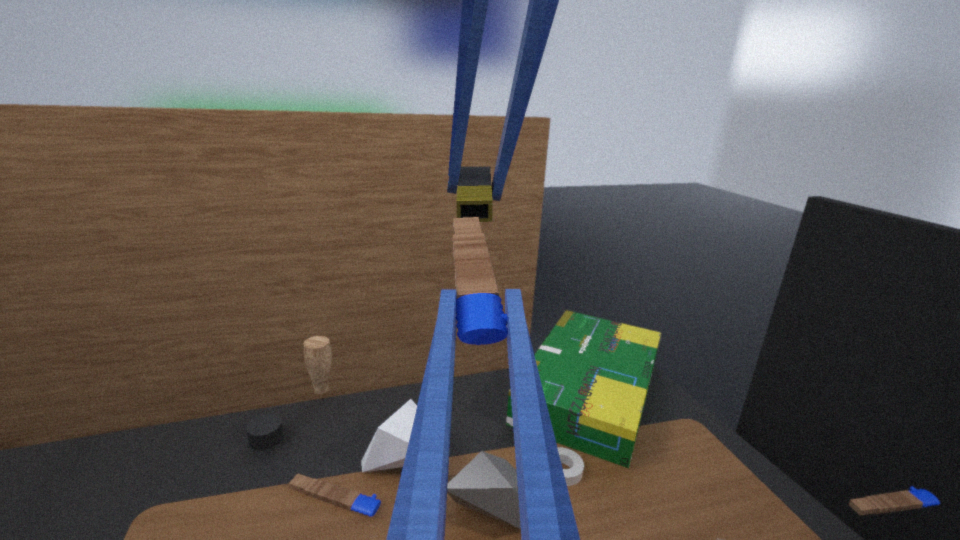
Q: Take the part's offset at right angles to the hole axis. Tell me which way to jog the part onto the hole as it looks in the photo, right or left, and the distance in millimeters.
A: Right, 3.2 millimeters
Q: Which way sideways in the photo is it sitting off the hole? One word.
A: left
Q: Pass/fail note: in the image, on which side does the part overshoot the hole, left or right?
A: Left
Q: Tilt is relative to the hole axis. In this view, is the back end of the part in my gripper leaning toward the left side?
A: No
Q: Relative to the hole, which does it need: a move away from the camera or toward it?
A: toward
